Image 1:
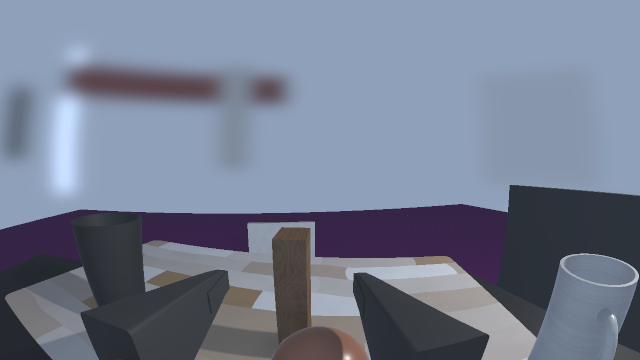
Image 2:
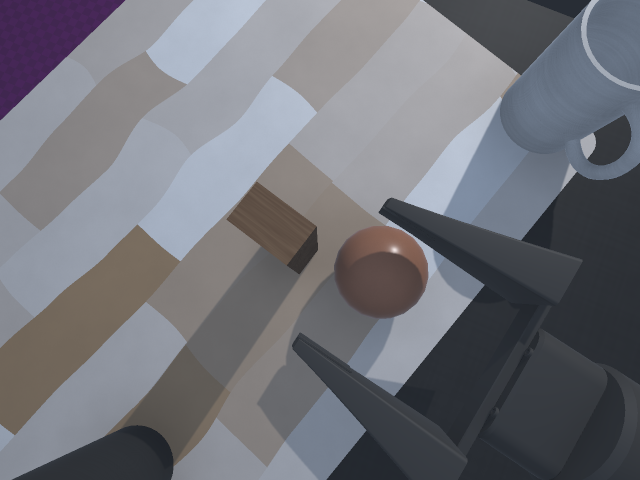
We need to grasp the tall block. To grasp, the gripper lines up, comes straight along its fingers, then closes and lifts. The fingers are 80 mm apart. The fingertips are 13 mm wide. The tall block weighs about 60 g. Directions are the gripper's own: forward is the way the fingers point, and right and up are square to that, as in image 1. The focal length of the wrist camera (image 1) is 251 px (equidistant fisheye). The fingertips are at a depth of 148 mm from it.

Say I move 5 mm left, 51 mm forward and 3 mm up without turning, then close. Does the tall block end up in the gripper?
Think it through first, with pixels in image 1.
Open fingertips: [241, 251] and [337, 252]
Their height above the table: 91 mm
Way in: clear.
The fingers overlap it by 29 mm from their tips.
Width at the pads: 25 mm
Once gripped, the pads press on it head-on.
Weight: about 60 g
Center of mass: [294, 296]
The pads can hold that.
Answer: Yes
